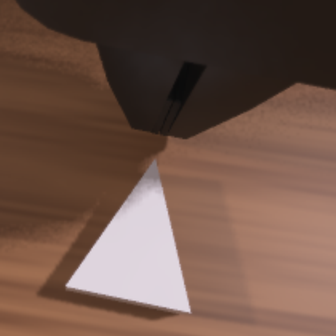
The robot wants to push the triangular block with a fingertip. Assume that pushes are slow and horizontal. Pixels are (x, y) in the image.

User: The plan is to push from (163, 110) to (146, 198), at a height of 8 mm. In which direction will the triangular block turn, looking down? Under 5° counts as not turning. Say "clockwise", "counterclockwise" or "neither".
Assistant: neither
